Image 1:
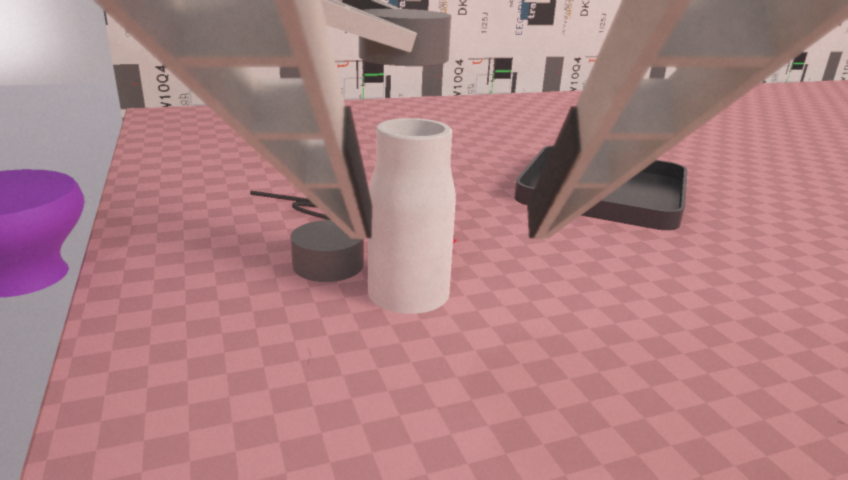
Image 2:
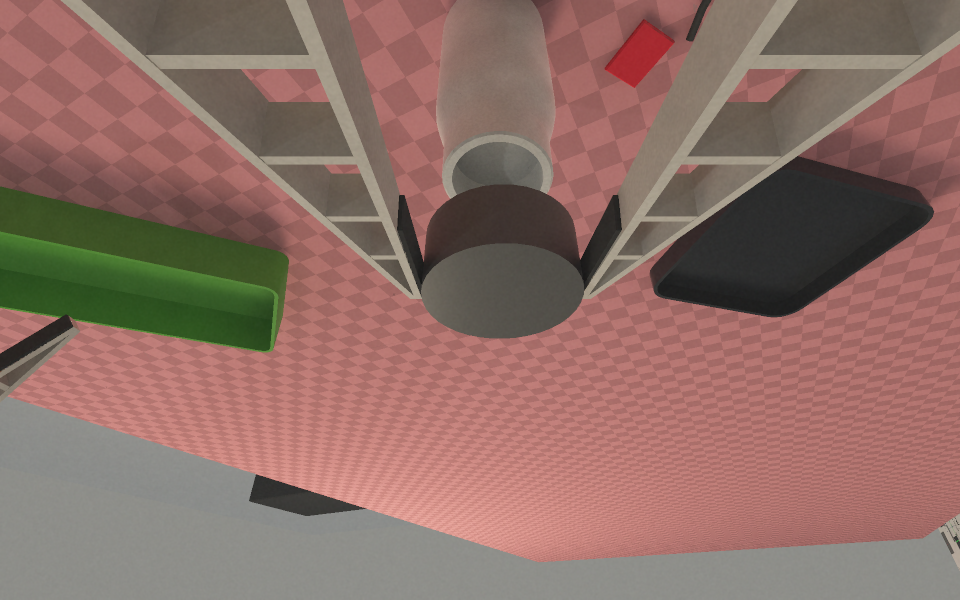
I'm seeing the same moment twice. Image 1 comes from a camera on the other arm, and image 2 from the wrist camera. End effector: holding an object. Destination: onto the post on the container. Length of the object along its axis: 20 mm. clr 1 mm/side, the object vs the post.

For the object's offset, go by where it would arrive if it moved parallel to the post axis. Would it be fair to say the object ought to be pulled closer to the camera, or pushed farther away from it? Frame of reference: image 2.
pushed
